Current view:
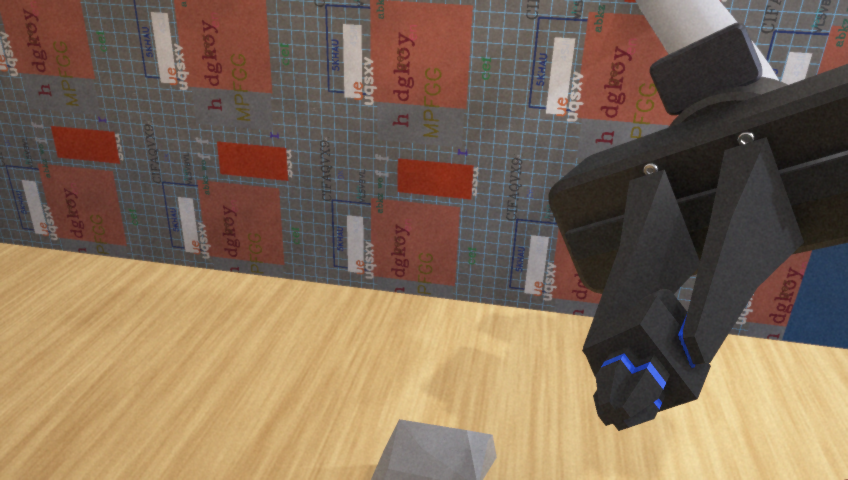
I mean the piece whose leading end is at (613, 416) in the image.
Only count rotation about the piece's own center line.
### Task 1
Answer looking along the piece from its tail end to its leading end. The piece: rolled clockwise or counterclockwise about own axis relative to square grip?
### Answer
clockwise
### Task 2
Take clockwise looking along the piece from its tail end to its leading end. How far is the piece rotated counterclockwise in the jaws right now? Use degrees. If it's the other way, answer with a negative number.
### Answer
-16
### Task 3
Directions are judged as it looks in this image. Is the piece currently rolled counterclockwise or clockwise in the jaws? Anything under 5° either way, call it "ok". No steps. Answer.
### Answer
counterclockwise
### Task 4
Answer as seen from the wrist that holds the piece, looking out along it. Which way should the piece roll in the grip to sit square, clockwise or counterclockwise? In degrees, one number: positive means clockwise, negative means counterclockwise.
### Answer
-16
